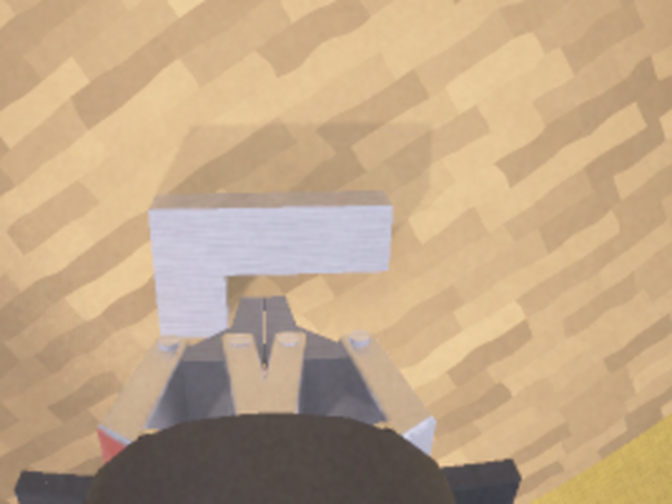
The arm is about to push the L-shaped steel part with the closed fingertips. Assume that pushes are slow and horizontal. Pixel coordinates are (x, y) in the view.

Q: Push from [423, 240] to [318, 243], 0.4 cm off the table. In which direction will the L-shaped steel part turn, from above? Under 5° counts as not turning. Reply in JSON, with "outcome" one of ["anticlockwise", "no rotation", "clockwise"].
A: {"outcome": "no rotation"}
